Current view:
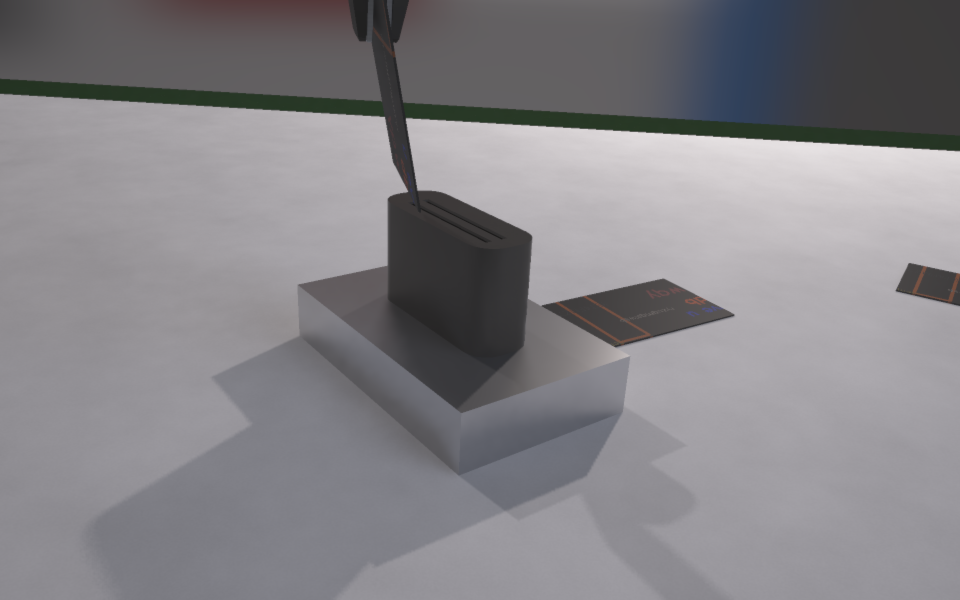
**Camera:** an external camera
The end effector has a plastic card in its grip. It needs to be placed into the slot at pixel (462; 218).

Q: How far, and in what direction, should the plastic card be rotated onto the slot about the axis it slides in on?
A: 21 degrees counterclockwise
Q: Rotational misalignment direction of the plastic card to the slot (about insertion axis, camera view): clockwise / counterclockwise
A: clockwise
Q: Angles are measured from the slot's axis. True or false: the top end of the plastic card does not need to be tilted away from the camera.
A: False
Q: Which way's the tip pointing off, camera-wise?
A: Away from the camera.
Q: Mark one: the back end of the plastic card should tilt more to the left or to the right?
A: right
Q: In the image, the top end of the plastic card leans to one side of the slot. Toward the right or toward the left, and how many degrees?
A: Toward the left, 9°
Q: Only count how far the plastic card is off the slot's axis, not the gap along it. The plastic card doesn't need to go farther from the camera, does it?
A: Yes, it does.
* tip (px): (406, 185)
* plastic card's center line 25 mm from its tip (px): (395, 124)
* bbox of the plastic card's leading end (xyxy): [393, 163, 420, 211]
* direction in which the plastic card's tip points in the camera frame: [0.11, 0.85, 0.52]
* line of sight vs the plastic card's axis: 67 degrees
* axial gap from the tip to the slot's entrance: 14.9 mm
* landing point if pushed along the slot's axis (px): (405, 221)
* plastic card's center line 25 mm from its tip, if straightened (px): (406, 122)
